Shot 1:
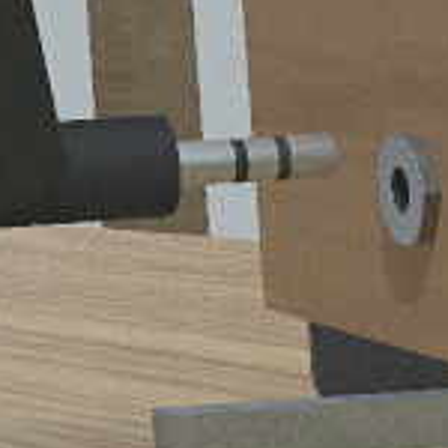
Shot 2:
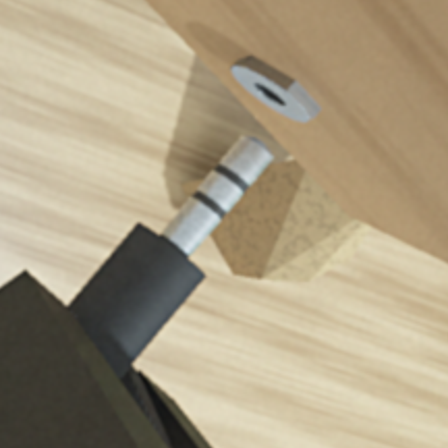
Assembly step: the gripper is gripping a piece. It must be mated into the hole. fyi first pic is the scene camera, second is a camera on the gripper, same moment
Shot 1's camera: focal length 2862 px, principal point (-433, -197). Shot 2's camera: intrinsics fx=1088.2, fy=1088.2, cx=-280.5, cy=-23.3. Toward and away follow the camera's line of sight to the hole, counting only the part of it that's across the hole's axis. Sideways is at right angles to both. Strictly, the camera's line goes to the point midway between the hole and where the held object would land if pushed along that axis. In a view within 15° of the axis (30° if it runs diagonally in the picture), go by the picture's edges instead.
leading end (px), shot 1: (334, 154)
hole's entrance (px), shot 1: (400, 190)
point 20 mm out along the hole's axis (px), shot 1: (158, 206)
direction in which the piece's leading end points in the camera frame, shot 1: [0.99, -0.05, 0.11]
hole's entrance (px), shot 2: (269, 93)
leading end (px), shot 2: (260, 143)
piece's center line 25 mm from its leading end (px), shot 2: (101, 332)
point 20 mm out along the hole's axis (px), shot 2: (146, 239)
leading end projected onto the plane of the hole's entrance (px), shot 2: (293, 103)
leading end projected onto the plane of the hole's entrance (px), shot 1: (398, 150)
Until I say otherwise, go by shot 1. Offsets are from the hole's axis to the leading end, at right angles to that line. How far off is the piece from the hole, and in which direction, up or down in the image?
3.2 mm up
